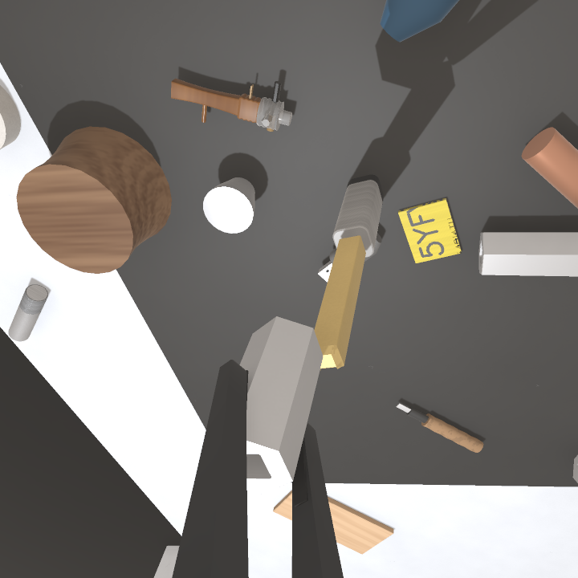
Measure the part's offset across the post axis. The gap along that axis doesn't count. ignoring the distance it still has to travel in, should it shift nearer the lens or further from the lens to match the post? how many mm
further from the lens, 3.1 mm

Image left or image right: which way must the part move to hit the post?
Image right

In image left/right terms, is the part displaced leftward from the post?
Yes

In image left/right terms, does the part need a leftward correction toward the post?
No

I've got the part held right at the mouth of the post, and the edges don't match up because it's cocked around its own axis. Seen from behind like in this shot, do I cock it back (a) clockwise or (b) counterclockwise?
b
